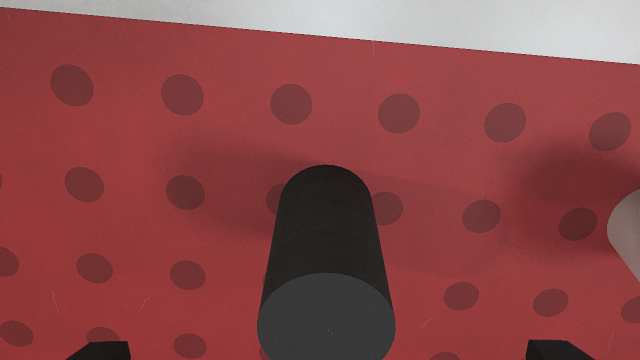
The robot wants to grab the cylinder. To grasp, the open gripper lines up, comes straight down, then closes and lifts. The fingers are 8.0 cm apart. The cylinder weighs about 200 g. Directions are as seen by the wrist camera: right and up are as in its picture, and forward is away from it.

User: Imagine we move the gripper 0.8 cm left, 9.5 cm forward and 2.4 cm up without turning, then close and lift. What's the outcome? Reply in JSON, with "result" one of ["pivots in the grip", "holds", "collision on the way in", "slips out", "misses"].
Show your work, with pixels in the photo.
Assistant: Open fingertips: (200, 205) and (404, 203)
Their height above the table: 7.6 cm
Way in: clear.
Between the pads: nothing. They close 1.2 cm to the side of it.
Answer: {"result": "misses"}
